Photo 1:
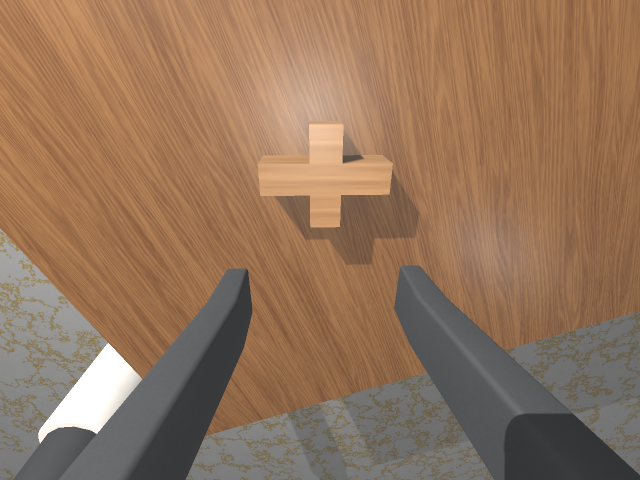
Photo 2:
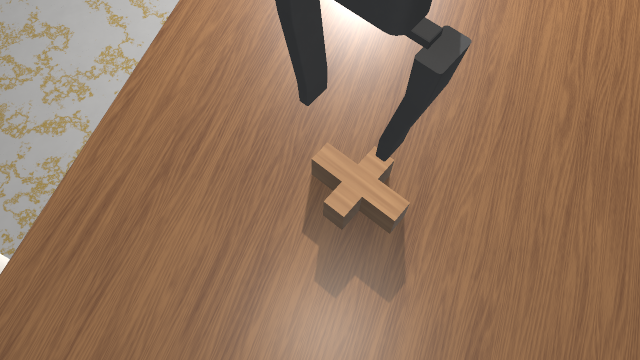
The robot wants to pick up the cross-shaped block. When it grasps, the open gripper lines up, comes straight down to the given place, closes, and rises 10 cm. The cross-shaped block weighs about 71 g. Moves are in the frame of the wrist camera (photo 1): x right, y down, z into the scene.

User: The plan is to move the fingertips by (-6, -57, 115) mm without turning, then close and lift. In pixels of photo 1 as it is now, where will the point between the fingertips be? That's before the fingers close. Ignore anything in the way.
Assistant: (314, 195)

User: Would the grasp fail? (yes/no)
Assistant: yes
